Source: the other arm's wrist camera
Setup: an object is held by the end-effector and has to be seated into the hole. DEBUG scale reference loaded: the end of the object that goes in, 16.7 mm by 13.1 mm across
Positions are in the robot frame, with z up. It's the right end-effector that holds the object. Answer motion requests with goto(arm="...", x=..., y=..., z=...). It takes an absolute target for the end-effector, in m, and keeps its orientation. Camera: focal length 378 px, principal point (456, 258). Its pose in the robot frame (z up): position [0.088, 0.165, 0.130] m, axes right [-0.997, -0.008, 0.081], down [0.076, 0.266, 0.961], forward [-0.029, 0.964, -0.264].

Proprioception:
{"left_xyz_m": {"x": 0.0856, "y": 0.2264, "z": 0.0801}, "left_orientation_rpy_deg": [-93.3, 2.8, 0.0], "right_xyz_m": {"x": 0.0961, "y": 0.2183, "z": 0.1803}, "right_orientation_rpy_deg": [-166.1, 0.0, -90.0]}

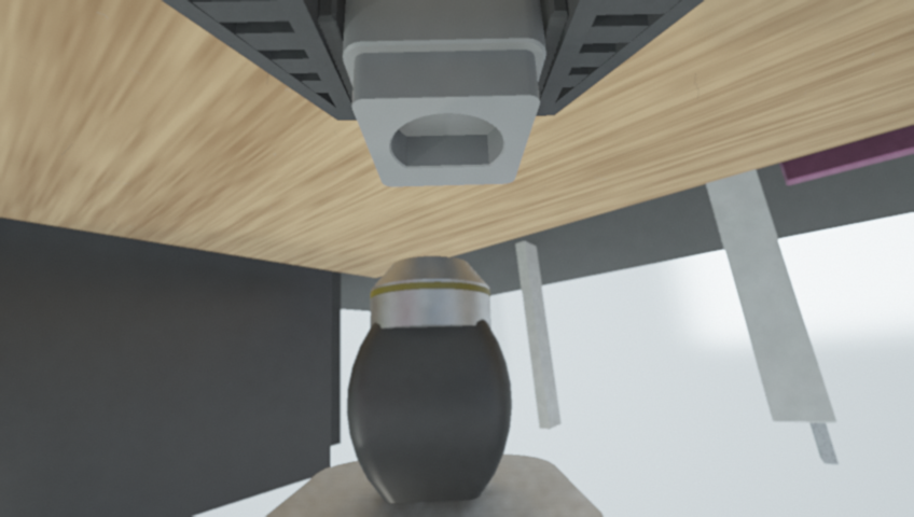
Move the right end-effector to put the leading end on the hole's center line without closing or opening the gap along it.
goto(arm="right", x=0.0931, y=0.2186, z=0.1804)
